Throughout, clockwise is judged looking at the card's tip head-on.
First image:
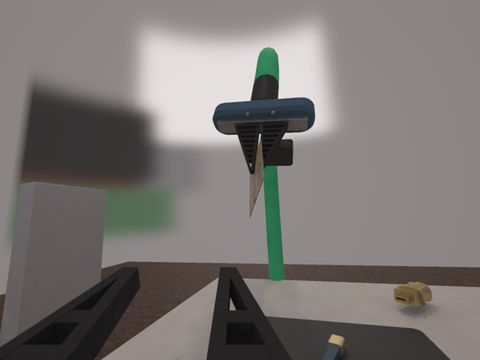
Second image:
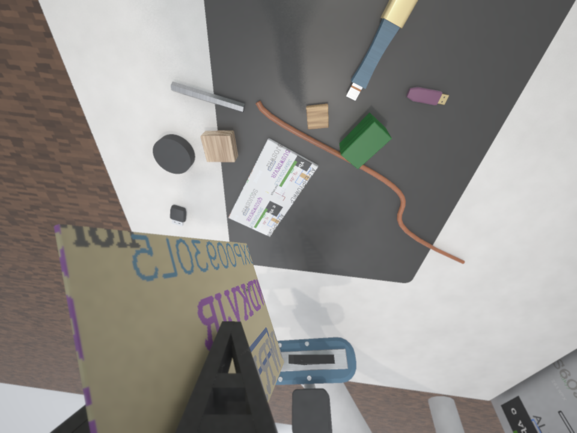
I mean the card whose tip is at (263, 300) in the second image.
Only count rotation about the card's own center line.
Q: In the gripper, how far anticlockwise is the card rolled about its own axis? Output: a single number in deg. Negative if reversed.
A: -19
